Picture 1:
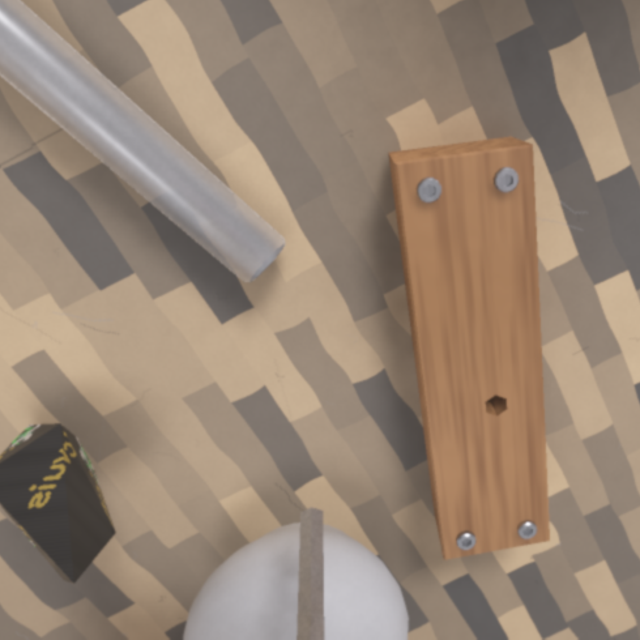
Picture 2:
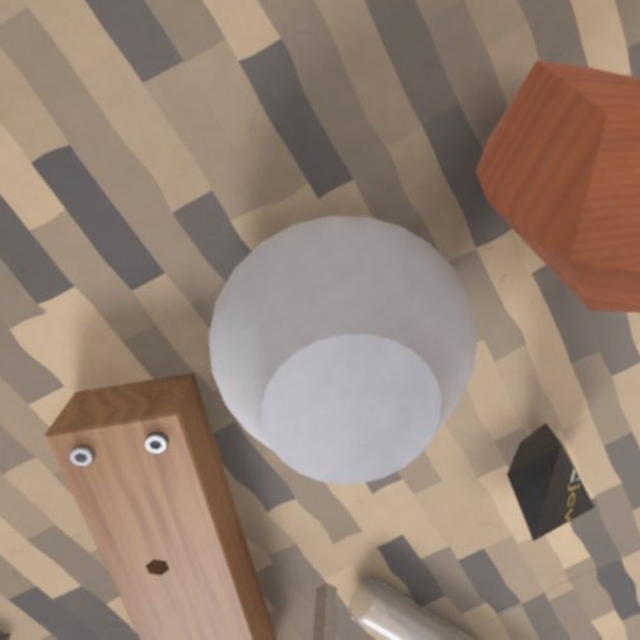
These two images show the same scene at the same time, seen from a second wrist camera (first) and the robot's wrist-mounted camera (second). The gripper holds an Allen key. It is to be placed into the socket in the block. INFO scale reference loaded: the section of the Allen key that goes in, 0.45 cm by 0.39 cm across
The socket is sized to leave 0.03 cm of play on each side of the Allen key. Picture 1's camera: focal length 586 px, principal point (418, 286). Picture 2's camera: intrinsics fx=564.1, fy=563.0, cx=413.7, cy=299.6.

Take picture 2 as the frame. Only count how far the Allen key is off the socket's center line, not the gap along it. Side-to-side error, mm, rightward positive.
34.4 mm

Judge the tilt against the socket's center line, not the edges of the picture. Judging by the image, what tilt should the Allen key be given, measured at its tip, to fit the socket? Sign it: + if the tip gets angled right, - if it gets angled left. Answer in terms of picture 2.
-4.1°

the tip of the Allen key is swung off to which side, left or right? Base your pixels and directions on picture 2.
right

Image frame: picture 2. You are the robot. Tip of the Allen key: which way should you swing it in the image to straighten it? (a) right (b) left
b

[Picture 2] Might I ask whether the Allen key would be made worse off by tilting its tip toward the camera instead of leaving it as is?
No

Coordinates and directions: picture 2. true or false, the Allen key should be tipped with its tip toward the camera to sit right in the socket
true

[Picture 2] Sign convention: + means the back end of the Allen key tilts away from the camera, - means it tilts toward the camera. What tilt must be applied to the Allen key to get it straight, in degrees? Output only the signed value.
+9.5

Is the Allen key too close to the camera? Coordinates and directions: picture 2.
Yes.

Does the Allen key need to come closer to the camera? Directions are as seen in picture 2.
No.

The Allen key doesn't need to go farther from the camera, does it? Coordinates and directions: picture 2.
Yes, it does.

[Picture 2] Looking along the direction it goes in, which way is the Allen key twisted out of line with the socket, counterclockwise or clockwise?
It's twisted 9.1° clockwise out of line.
